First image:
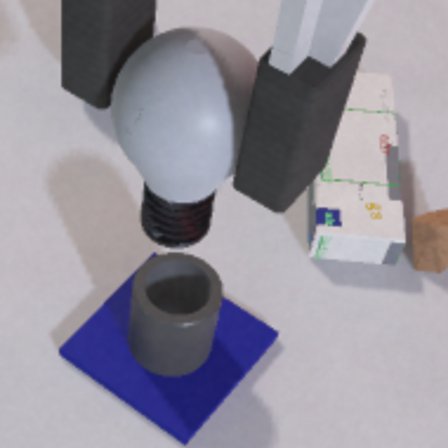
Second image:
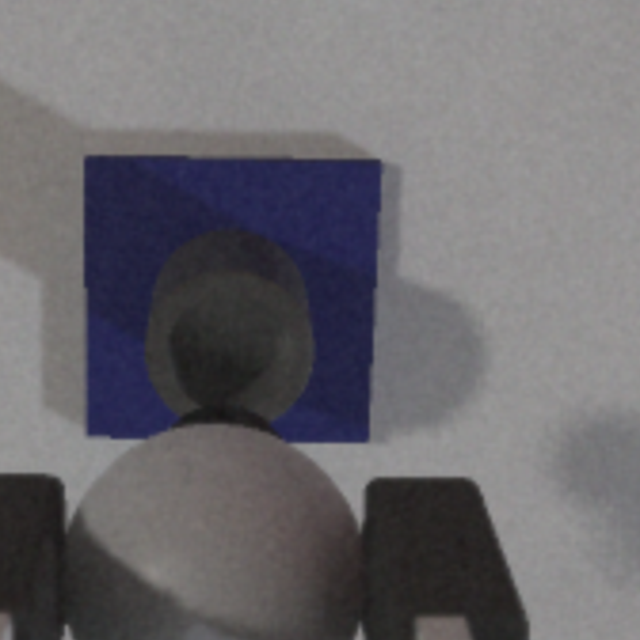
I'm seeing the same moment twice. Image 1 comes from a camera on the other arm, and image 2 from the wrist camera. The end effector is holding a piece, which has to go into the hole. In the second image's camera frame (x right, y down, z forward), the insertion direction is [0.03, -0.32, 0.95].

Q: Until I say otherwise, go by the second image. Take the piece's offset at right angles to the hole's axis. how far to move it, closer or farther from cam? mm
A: closer, 4.3 mm
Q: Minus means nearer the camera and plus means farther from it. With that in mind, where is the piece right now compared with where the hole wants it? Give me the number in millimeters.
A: +4.3 mm
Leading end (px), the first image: (174,223)
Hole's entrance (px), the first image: (178,287)
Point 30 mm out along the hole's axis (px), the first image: (192,199)
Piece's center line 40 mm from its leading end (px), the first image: (195,65)
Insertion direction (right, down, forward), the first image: [0.01, 0.56, 0.83]
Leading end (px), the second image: (221,464)
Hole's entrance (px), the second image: (229,353)
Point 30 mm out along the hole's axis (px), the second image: (228,437)
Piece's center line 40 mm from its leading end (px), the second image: (210,620)
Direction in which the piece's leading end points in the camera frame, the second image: [0.05, -0.31, 0.95]
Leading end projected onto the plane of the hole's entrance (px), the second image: (223,388)
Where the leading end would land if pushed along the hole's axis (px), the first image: (163,298)
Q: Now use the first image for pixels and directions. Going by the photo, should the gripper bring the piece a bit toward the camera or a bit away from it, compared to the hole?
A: A bit away from the camera, 3.4 mm.
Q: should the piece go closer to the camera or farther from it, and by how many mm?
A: farther from the camera, 3.4 mm
